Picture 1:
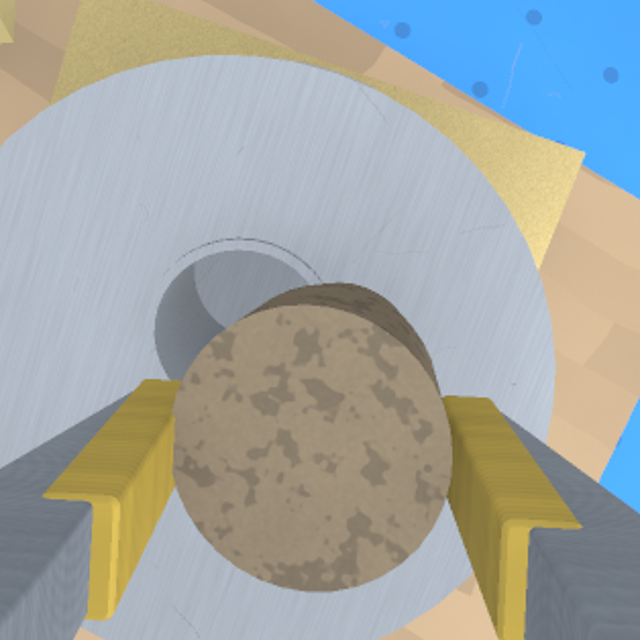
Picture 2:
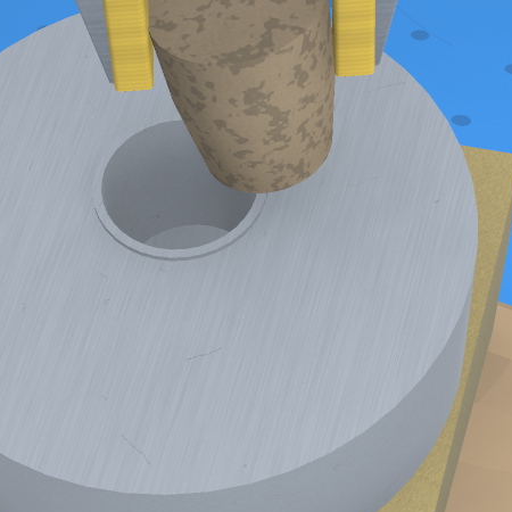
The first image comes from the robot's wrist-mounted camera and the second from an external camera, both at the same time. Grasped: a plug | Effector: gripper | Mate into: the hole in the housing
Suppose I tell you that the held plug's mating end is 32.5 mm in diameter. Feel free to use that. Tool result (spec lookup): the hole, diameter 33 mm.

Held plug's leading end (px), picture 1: [340, 357]
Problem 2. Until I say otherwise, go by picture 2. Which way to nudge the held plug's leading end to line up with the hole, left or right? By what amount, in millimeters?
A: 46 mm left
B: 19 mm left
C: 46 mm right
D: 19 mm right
B
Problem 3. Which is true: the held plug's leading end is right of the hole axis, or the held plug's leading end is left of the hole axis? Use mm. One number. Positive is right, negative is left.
+19
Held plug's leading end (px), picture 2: [267, 144]
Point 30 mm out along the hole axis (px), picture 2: [168, 94]
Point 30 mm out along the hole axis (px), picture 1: [215, 409]
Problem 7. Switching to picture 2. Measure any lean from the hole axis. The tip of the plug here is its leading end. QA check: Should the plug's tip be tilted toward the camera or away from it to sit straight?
The tip should be tilted 7° away from the camera.
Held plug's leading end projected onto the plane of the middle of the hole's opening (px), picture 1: [340, 335]
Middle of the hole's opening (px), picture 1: [240, 334]
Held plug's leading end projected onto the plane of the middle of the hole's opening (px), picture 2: [269, 174]
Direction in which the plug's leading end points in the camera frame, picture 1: [0.13, 0.00, 0.99]
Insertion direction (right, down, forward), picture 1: [0.02, -0.13, 0.99]
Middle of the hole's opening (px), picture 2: [179, 183]
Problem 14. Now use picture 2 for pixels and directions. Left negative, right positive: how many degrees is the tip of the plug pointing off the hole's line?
6°
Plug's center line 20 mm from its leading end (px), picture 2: [252, 74]
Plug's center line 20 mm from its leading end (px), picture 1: [327, 394]
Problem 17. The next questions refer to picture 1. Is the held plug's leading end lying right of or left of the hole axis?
Right
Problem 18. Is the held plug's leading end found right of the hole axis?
Yes
